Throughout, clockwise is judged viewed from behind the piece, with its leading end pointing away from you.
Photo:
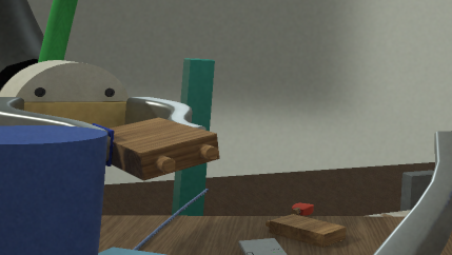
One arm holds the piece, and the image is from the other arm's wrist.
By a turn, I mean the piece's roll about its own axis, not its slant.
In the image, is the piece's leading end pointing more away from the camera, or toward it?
toward
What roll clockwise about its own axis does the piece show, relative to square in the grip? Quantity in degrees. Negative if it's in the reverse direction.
11
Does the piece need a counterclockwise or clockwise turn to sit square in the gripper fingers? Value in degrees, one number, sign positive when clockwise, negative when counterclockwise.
-11
